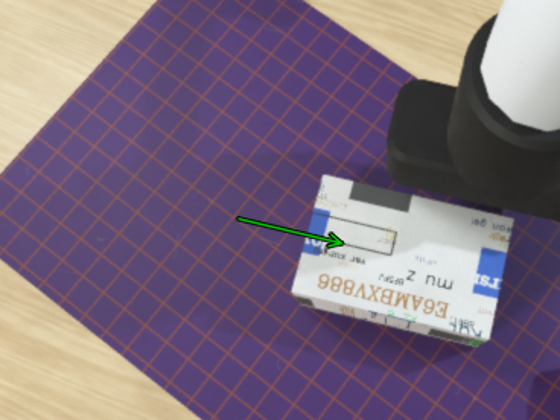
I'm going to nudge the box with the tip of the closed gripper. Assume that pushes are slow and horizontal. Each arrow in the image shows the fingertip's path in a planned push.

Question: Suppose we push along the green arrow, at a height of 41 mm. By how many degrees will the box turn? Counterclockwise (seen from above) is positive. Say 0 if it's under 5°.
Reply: 0
